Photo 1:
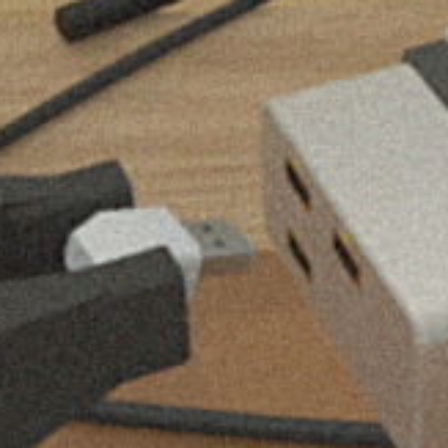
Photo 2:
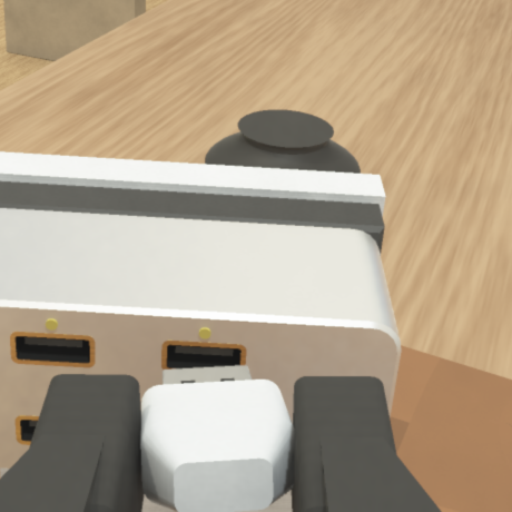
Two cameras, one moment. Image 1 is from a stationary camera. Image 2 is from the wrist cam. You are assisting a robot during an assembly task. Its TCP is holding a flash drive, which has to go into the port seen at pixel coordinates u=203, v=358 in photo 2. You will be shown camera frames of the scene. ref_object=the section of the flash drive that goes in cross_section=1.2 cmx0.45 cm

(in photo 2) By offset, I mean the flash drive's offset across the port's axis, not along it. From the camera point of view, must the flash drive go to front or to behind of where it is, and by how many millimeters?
To behind, 12 mm

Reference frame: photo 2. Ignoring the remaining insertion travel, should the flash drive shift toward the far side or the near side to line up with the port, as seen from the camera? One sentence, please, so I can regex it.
It should shift toward the far side.

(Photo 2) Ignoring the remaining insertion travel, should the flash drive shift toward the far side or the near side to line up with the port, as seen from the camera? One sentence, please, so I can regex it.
It should shift toward the far side.

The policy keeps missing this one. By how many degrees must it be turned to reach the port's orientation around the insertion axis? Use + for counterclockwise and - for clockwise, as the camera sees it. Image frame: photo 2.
-3.5°

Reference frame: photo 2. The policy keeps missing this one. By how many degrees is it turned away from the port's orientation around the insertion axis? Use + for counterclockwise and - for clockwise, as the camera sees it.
3.5°

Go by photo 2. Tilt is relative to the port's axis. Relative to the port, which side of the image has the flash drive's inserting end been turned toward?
Left

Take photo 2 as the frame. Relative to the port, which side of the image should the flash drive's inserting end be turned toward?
Right

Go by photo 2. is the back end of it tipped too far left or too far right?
right

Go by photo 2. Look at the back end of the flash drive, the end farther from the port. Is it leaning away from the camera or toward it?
Toward it

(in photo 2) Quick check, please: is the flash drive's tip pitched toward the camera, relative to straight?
No
